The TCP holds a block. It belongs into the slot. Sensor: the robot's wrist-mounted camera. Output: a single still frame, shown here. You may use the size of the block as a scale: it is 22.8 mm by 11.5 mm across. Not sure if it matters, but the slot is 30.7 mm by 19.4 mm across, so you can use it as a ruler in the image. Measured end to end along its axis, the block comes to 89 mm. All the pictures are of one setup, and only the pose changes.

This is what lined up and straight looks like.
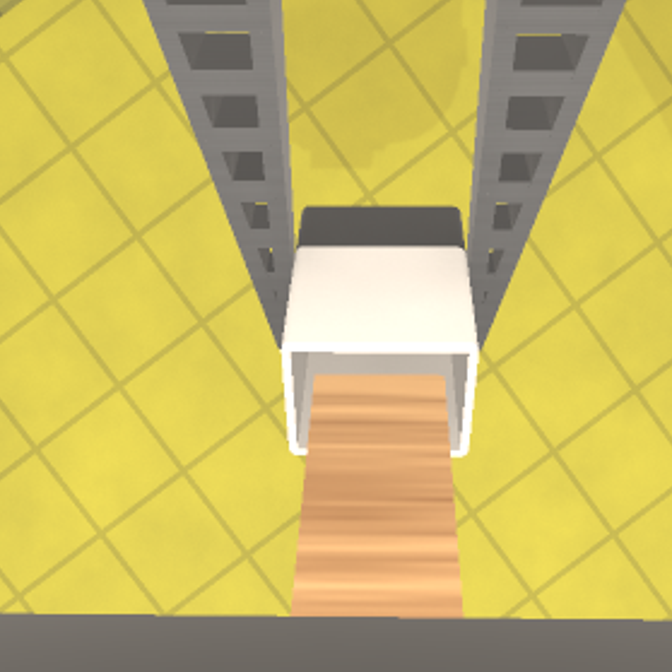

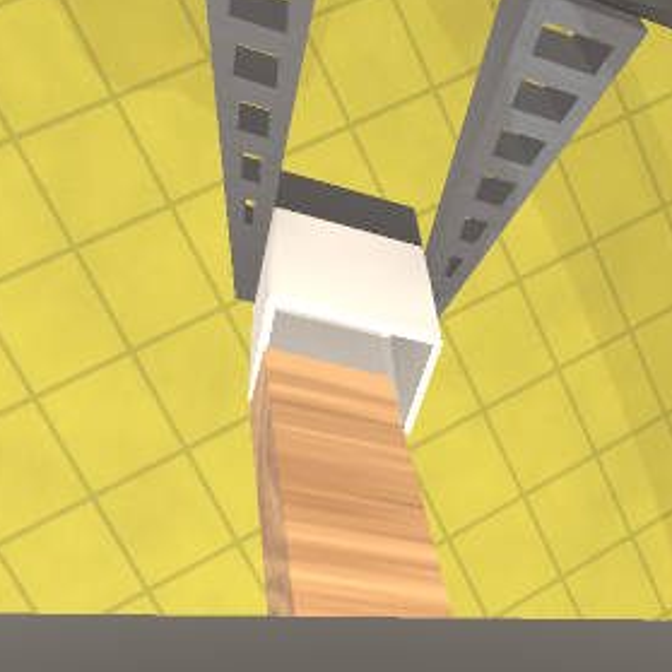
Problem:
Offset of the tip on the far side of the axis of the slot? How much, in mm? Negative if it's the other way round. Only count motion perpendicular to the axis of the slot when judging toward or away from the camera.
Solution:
-6.6
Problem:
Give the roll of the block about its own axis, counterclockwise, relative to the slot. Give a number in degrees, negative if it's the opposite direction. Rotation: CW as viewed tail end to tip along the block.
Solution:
-3
